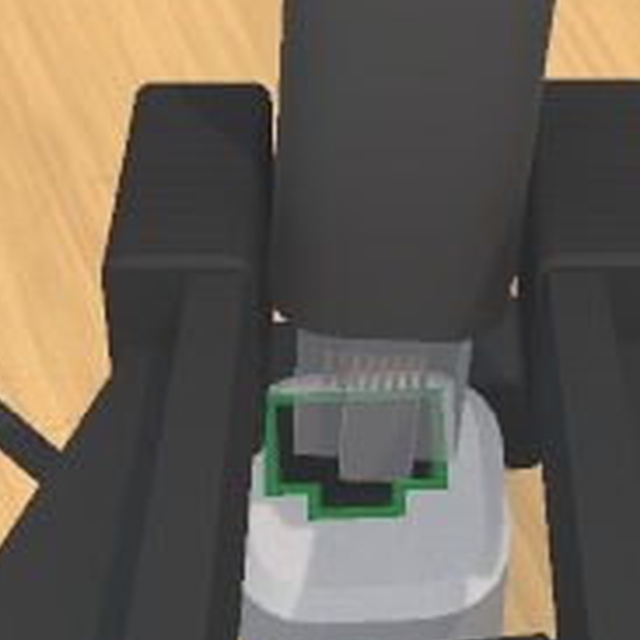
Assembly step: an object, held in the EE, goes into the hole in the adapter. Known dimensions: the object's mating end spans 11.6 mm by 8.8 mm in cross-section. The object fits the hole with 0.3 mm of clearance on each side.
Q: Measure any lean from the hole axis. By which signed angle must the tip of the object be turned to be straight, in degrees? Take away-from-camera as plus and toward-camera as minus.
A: +12°

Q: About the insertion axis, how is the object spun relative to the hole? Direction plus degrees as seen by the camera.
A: CW 2°

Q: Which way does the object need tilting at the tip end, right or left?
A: Right

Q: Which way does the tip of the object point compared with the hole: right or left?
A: Left

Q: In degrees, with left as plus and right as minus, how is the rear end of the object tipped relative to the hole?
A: -5°

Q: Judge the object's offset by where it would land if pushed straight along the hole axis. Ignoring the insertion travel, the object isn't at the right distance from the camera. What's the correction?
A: Move it farther from the camera.

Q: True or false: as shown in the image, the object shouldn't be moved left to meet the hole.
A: False
